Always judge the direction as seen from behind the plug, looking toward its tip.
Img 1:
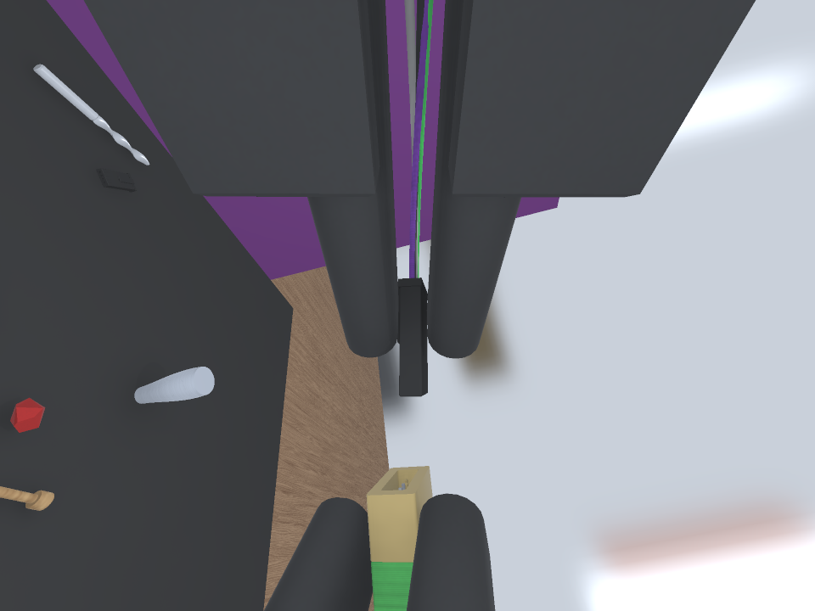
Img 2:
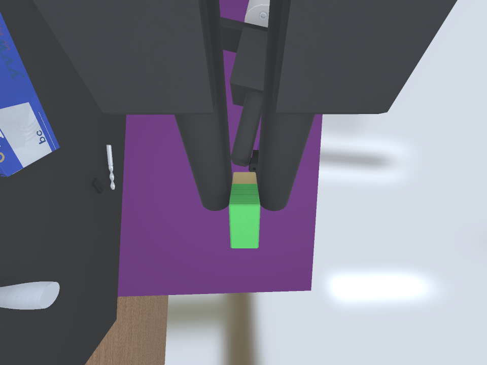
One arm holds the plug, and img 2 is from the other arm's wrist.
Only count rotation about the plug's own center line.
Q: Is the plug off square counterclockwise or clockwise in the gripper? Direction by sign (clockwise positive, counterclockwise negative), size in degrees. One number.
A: 8
